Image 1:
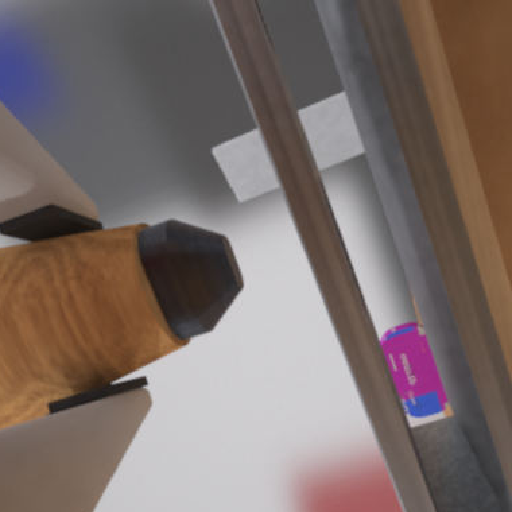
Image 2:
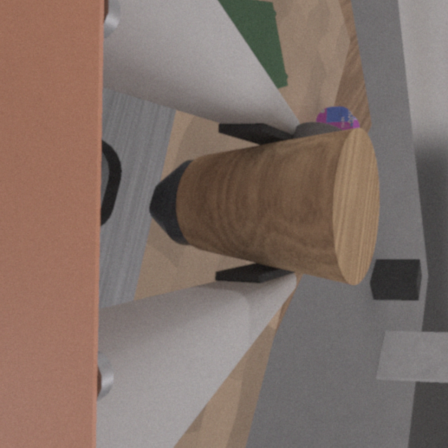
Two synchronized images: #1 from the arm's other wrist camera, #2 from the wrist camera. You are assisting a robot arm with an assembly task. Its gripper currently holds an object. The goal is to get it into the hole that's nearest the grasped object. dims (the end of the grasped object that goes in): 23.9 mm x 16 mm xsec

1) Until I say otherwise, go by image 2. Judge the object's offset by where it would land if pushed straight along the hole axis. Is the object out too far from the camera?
Yes

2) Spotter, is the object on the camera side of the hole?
No

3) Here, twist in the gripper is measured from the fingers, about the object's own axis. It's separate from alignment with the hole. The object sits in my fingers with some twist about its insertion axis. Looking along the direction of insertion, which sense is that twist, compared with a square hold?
Clockwise

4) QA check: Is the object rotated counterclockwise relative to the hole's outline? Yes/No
No

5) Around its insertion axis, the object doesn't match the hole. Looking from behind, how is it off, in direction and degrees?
Clockwise by 2.6°

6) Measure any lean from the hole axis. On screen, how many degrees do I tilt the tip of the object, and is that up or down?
2.2°, down

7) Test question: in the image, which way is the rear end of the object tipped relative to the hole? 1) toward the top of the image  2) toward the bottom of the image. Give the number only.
2

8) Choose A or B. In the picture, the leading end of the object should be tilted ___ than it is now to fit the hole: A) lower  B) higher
A

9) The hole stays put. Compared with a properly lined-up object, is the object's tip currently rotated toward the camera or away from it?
The tip is rotated 1.6° away from the camera.

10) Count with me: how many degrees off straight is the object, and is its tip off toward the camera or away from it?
1.6 degrees, away from the camera.

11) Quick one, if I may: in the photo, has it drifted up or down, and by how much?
Down, 5.6 mm
